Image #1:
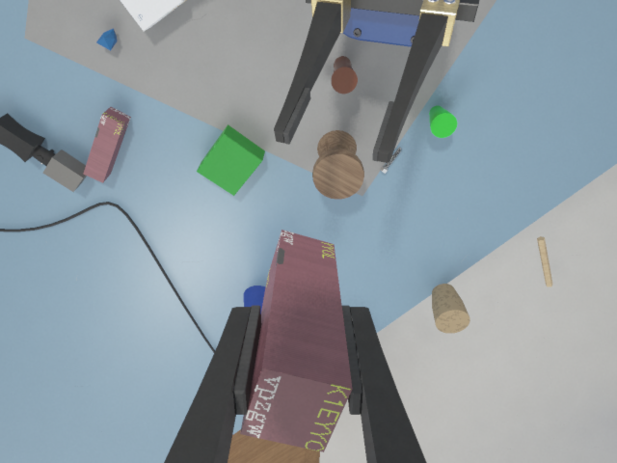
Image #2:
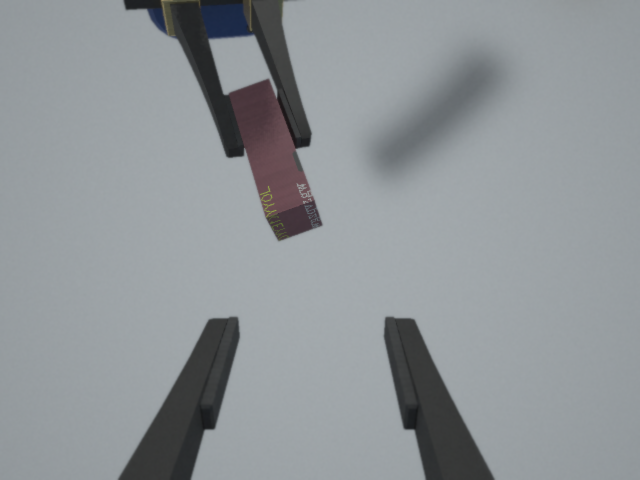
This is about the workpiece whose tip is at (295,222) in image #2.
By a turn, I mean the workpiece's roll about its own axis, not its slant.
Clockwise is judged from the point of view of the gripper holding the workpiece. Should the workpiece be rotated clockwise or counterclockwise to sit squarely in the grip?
counterclockwise

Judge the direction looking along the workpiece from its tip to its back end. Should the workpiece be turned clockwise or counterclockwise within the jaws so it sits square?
clockwise

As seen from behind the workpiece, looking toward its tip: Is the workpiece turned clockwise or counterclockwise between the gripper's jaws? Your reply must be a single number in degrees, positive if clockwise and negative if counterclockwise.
17

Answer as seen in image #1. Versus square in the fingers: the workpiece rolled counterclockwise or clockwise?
clockwise
